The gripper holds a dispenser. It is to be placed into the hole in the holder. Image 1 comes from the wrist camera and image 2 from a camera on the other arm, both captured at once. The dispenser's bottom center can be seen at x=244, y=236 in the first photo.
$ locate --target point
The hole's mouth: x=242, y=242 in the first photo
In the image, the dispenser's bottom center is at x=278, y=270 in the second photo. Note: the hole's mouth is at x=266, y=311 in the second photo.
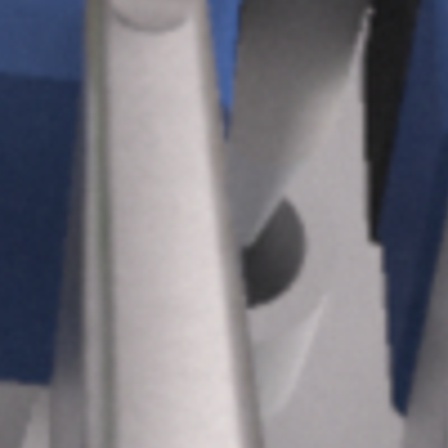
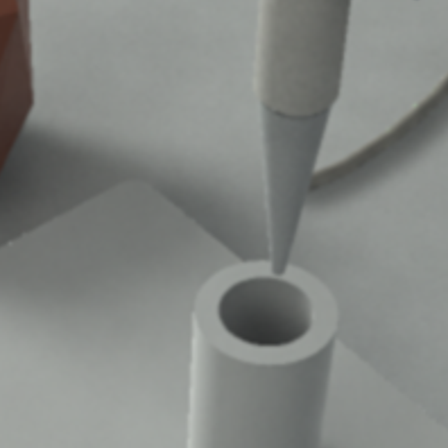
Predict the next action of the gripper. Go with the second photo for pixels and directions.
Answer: It's lined up and straight, so slide it straight in.
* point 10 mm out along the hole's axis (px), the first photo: x=250, y=206
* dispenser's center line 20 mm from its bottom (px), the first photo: x=263, y=156
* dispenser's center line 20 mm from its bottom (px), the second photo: x=289, y=157
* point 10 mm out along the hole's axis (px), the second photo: x=271, y=259
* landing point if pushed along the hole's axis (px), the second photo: x=274, y=304
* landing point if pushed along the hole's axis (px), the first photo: x=239, y=259
